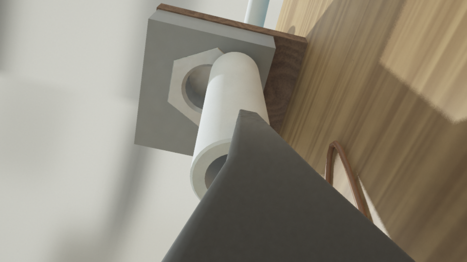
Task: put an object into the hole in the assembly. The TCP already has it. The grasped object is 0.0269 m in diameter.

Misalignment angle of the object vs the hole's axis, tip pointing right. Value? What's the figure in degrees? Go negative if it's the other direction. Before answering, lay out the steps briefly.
Tip at [234, 76]
50 mm back along its center line: [234, 110]
If it were straight, that would be at [231, 117]
The difference has a component of 2.3 px right
At about 2.32 px/mm, that's 2.3 / 2.32 = 1.0 mm
Its tail end leans asin(1.0 / 50) = 1° that way, so its tip points left
So: -1

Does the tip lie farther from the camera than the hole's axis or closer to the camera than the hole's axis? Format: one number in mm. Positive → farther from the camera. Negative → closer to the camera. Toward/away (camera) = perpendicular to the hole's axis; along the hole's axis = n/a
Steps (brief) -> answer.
Tip at [234, 76], hole at [208, 90]
Gap along the axis ≈ 1.1 mm
Pushed straight in, it lands at [234, 75]
Its miss has a component of 19.3 px closer to the camera
Scale that way ≈ 1.67 px/mm
Offset = 19.3 / 1.67 = 11.6 mm
So: -11.6

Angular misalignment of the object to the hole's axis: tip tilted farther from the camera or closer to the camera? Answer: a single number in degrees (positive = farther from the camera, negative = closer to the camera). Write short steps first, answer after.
If it were straight, the object would be seen about 21° from end-on
It's seen about 17° from end-on
Its tail end leans 21 - 17 = 4° closer to the camera, so its tip points farther from the camera
So: +4

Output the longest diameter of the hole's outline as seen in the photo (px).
48 px

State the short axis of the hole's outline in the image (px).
44 px

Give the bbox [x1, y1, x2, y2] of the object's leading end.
[210, 51, 258, 98]

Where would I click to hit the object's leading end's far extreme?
[230, 98]

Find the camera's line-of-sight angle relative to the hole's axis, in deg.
24 deg

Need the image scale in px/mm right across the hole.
1.8

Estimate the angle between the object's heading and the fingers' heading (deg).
1 deg

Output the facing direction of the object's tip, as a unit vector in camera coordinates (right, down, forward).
[0.01, -0.43, 0.90]

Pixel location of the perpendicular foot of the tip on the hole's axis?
[208, 91]
